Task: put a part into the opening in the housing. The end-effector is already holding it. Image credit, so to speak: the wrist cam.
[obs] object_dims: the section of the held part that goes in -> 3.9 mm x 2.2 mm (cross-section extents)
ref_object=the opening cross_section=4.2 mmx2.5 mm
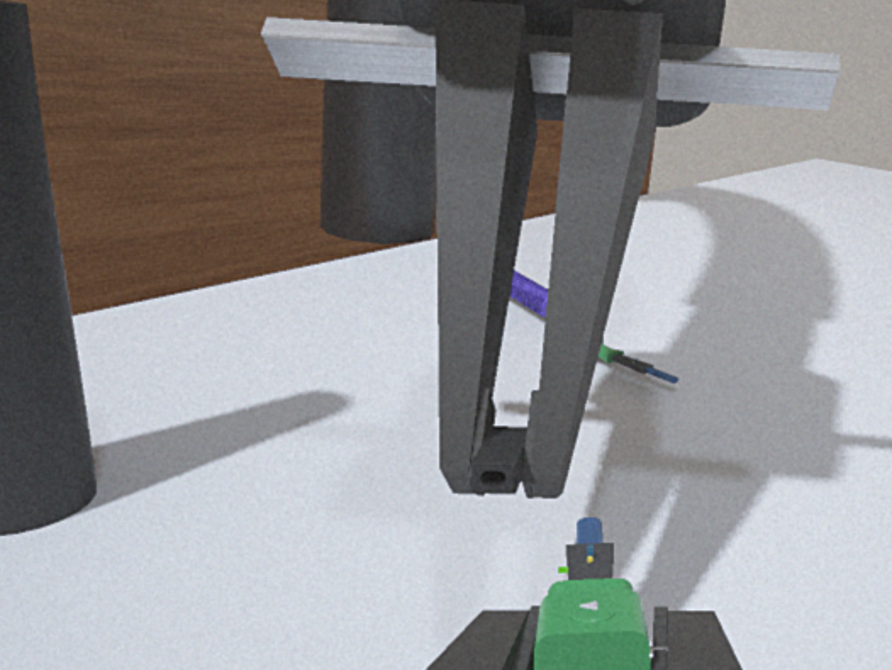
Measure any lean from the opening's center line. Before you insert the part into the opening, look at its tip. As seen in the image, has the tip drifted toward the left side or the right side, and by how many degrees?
The left side, 1.8 degrees
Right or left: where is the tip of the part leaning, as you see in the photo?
left
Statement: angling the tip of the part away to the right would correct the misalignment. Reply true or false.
true
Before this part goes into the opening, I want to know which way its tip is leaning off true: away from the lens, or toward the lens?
Away from the lens
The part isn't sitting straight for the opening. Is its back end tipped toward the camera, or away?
Toward
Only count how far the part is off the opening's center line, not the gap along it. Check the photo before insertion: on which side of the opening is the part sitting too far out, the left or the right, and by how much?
The right, 16.5 mm
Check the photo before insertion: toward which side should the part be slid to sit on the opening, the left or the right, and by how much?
The left, 16.5 mm
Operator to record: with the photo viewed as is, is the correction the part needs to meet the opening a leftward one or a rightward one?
Leftward
